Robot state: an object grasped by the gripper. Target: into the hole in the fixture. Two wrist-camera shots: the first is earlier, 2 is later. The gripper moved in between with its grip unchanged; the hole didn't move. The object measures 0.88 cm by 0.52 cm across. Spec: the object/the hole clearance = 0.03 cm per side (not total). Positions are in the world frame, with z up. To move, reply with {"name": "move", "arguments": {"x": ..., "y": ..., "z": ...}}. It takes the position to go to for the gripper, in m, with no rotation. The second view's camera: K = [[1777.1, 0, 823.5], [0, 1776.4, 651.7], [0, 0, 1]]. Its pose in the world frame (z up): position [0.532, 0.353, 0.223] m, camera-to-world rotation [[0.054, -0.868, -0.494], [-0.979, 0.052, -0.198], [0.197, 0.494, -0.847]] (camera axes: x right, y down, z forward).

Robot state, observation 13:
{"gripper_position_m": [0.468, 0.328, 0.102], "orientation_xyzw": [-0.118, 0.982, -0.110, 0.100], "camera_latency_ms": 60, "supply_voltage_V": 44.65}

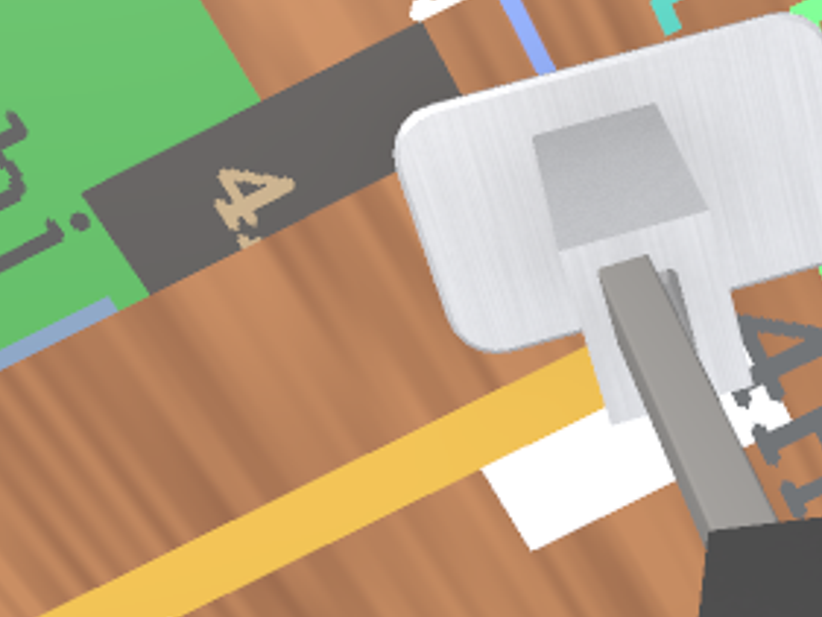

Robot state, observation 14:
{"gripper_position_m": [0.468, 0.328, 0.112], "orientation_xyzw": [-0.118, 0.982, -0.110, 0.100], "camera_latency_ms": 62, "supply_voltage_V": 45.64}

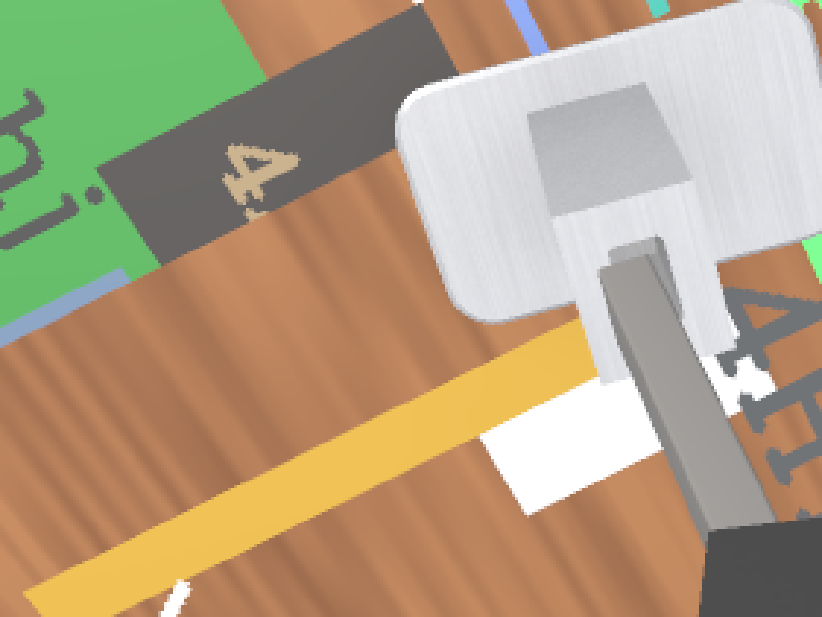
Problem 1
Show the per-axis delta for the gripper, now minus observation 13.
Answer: [0.000, 0.000, 0.010]
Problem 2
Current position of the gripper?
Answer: [0.468, 0.328, 0.112]
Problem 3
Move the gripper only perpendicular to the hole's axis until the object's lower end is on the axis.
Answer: {"name": "move", "arguments": {"x": 0.466, "y": 0.325, "z": 0.112}}
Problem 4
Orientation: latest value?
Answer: [-0.118, 0.982, -0.110, 0.100]
